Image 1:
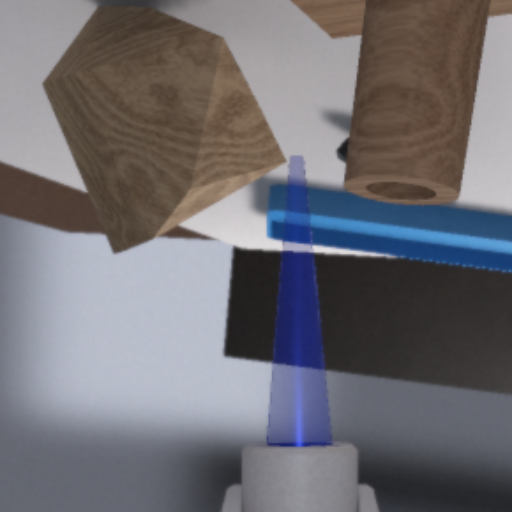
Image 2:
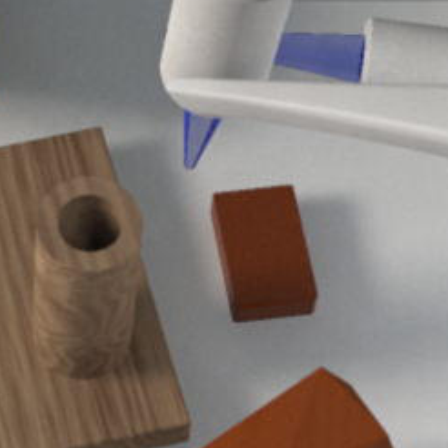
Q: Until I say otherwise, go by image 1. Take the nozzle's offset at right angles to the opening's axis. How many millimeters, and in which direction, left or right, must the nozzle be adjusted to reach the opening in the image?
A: 18.8 mm, right
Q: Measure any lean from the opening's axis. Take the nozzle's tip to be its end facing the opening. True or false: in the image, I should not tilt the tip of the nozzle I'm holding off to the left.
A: True
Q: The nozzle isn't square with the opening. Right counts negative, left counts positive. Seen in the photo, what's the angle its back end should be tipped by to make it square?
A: 7°
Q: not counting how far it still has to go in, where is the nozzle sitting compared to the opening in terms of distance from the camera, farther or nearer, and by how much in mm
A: nearer, 16.2 mm
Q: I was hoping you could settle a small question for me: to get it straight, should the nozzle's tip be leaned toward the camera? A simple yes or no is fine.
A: Yes
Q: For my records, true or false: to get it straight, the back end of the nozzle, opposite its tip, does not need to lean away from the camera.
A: False
